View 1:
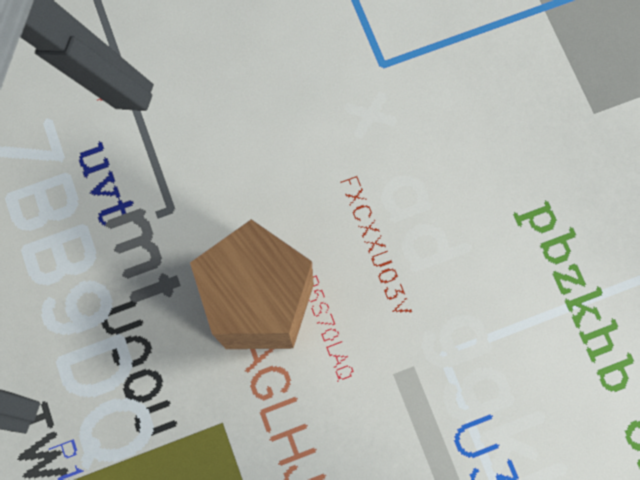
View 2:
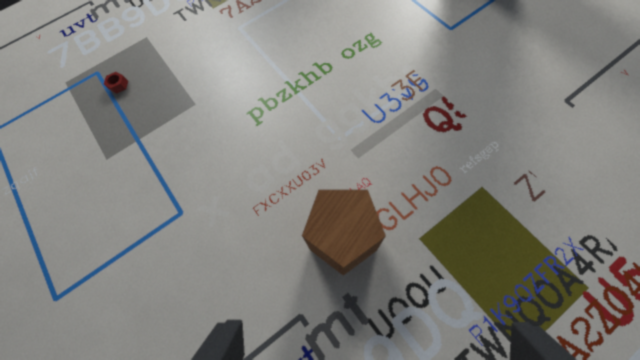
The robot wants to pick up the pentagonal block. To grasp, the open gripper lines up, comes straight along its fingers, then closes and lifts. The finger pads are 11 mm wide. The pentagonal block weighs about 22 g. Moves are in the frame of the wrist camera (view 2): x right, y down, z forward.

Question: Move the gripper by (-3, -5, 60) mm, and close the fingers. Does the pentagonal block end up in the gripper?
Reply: No.
